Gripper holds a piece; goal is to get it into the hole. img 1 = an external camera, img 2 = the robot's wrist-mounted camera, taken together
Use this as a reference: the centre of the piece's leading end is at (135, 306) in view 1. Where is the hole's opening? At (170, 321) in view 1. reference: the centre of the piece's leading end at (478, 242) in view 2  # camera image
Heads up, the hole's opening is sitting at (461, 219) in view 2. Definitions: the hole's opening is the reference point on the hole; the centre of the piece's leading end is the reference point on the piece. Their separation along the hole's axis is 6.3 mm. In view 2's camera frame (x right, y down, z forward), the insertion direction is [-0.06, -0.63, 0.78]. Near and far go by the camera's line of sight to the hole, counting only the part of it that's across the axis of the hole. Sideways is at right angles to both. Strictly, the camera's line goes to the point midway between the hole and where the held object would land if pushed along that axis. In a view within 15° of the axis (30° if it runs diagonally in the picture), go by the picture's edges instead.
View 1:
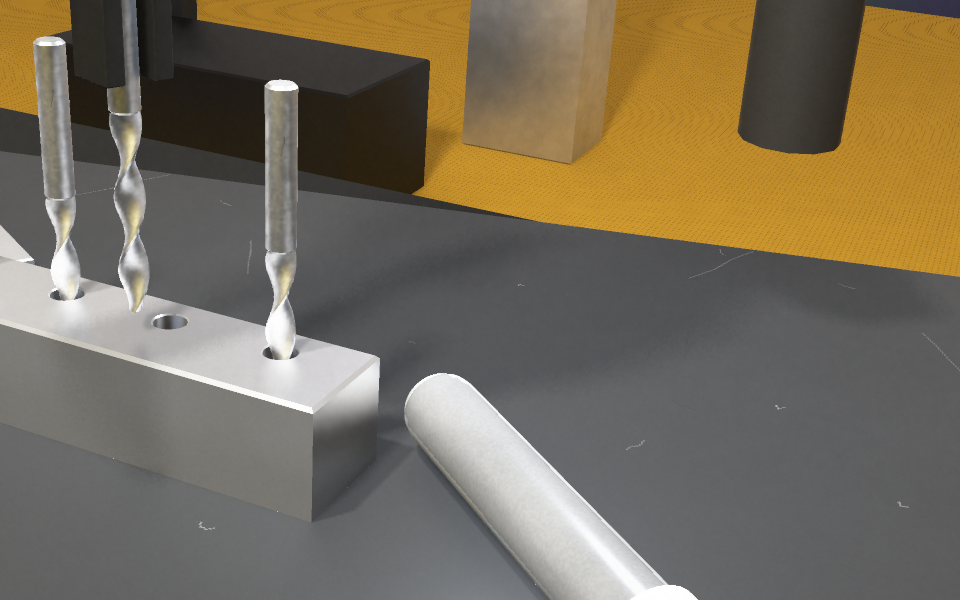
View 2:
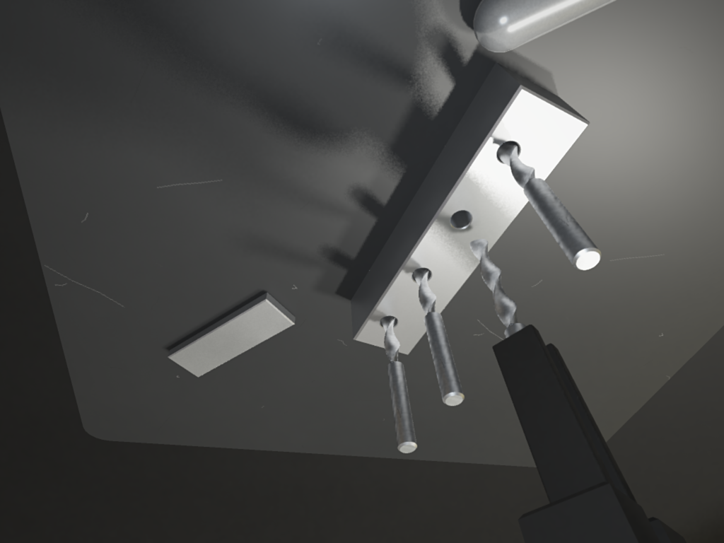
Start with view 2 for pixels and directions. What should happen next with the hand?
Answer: Move the piece 2.4 mm to the left and 8.4 mm nearer to the camera. Then push it straight in.
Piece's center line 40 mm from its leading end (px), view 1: (126, 136)
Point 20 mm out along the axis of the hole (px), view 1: (167, 241)
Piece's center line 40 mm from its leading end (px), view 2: (509, 317)
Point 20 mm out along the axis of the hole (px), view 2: (474, 250)
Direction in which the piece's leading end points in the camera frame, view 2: [-0.05, -0.63, 0.77]
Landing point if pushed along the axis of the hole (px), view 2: (474, 233)
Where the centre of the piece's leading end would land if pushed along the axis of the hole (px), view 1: (137, 331)
